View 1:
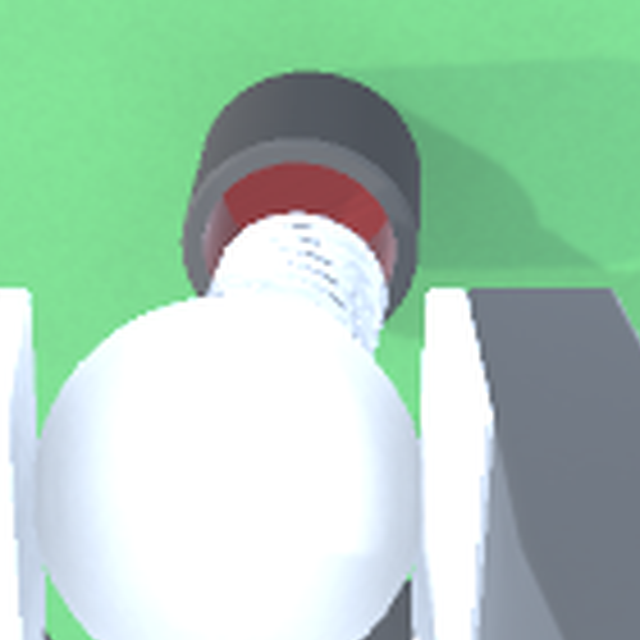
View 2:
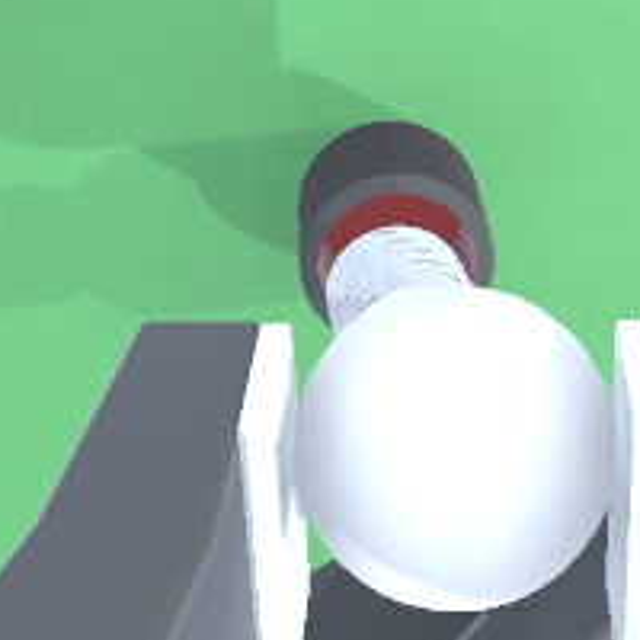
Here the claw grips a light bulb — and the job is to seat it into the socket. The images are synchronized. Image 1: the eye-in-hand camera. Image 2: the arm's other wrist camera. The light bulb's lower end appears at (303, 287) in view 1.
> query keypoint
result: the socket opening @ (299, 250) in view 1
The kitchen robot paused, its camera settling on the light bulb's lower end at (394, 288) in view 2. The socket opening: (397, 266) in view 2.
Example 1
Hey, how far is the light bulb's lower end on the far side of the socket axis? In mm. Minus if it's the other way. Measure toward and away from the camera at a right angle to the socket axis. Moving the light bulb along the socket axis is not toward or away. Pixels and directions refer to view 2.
-0.4

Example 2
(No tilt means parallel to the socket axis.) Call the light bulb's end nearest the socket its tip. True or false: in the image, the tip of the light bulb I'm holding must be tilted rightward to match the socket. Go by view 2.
True

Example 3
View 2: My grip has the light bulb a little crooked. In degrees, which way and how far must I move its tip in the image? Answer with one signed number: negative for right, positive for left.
-6°

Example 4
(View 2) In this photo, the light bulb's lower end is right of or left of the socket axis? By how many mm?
0.6 mm left
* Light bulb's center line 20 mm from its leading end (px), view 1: (247, 439)
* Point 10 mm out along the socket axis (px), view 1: (289, 317)
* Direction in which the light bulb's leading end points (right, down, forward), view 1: [0.20, -0.47, 0.86]
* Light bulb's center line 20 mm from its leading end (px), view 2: (439, 406)
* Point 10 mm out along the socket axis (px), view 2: (405, 319)
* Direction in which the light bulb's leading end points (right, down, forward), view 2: [-0.20, -0.46, 0.87]
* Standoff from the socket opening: 4.9 mm
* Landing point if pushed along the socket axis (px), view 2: (390, 262)
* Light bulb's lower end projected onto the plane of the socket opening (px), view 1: (307, 255)

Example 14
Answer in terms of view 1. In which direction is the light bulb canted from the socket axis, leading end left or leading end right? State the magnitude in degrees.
6° right

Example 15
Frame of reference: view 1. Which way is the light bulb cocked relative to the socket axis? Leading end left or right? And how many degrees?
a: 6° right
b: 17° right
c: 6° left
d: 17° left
a

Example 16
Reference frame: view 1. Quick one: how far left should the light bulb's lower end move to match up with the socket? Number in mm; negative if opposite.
+0.7
